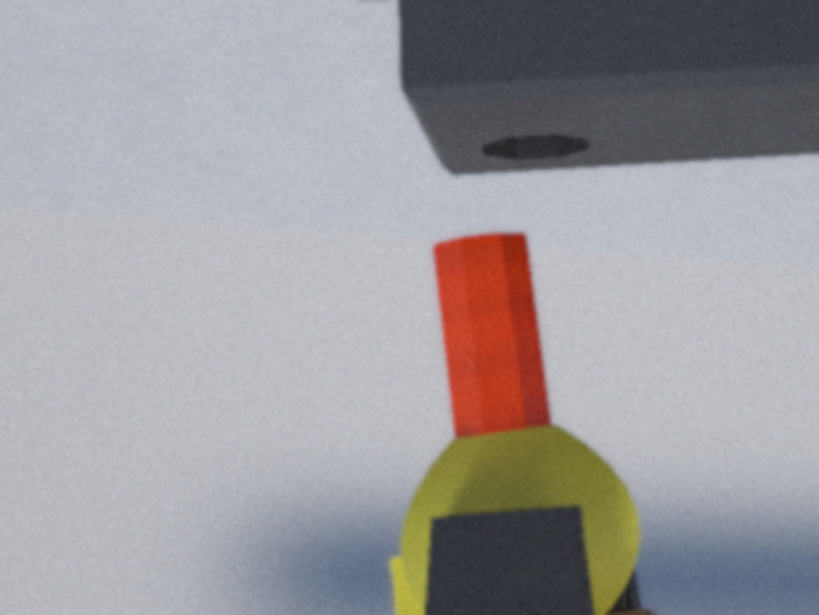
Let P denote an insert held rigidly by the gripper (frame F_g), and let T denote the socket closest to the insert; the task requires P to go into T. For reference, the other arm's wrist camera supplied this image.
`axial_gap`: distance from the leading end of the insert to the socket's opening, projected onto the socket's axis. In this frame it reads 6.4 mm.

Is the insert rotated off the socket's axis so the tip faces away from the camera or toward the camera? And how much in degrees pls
Toward, 2°

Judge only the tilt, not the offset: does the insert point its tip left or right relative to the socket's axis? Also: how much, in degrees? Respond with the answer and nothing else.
Left, 5°

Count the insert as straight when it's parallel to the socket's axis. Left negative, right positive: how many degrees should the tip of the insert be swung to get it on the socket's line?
5°
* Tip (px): (479, 239)
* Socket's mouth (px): (536, 147)
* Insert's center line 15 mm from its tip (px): (507, 463)
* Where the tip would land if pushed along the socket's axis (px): (475, 149)
